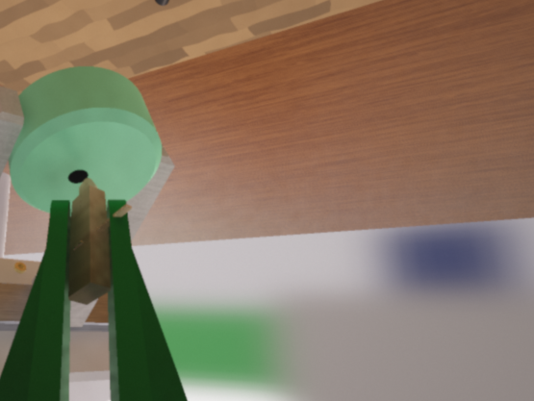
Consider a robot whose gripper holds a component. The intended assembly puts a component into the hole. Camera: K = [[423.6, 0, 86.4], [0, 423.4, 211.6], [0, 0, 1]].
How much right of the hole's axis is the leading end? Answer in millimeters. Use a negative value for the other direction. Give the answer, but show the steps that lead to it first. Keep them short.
Leading end at (88, 180), hole at (78, 176)
Gap along the axis ≈ 1.6 mm
Pushed straight in, it lands at (86, 175)
Its miss has a component of 8.7 px right
Scale that way ≈ 4.34 px/mm
Offset = 8.7 / 4.34 = 2.0 mm
So: 2.0
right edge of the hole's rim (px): (88, 174)
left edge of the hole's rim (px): (68, 179)
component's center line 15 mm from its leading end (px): (88, 236)
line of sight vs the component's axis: 50°
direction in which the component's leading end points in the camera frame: [0.00, -0.81, 0.58]
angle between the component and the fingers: 0°
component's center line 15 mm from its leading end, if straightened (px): (102, 234)
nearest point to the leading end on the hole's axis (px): (79, 182)
